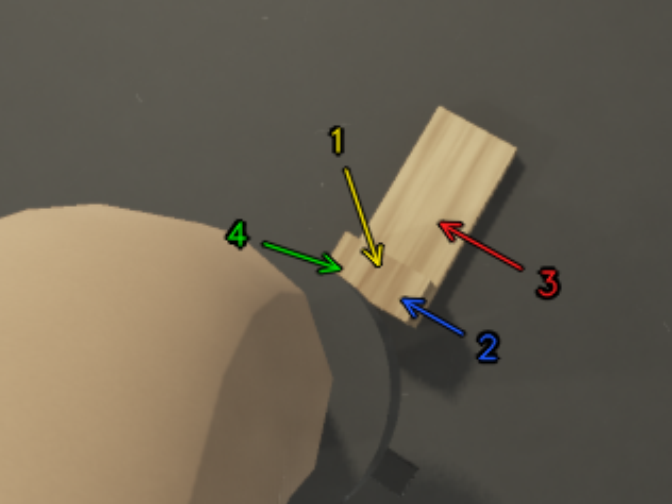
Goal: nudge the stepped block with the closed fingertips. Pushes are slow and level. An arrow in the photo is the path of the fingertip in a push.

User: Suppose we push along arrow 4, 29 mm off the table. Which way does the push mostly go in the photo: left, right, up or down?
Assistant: right

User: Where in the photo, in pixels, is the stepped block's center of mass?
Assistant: [409, 241]

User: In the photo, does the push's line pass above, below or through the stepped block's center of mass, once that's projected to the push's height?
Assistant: Below it

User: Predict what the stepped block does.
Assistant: It slides, and turns counterclockwise by about 10° (seen from above).
